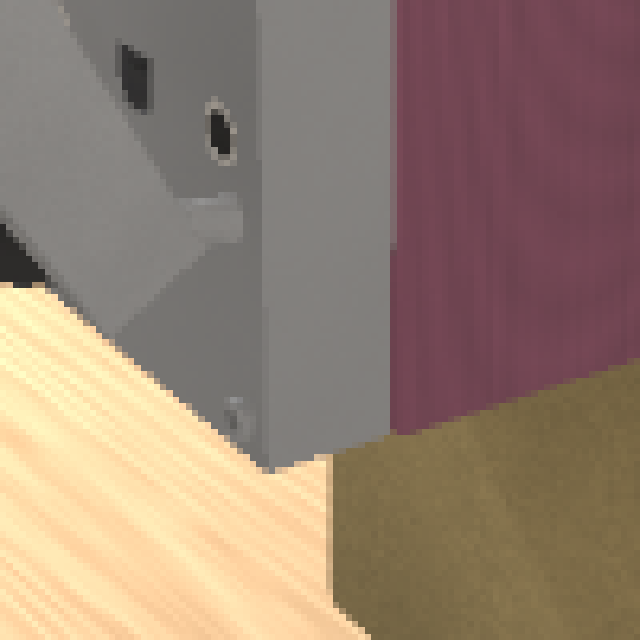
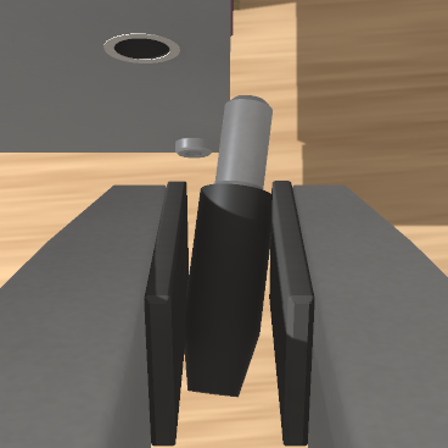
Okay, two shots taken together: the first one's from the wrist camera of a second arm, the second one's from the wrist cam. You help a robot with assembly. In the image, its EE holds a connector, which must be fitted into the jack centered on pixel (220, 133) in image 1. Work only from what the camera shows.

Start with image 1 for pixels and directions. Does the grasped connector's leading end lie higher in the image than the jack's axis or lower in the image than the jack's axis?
lower
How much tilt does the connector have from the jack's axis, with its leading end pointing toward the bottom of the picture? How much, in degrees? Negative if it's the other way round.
5
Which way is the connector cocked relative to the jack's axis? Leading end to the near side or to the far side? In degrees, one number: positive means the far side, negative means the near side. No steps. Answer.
-5
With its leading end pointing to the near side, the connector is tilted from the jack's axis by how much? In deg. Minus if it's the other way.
5
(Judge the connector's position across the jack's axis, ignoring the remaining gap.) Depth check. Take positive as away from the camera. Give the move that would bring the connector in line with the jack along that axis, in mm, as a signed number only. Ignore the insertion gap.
+8.1
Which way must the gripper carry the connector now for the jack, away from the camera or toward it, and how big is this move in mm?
Away from the camera, 8.1 mm.
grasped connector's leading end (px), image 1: (241, 216)
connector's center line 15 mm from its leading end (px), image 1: (119, 235)
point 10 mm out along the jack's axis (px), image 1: (146, 151)
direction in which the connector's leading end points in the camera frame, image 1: [0.89, -0.13, 0.44]
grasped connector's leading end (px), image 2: (249, 101)
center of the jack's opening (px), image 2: (142, 48)
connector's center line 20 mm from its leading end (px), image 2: (228, 273)
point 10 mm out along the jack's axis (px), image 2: (141, 139)
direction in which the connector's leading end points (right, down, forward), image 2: [0.12, -0.98, 0.15]
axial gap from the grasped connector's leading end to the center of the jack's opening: 4.0 mm
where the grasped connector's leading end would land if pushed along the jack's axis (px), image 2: (249, 67)
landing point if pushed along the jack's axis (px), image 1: (271, 209)
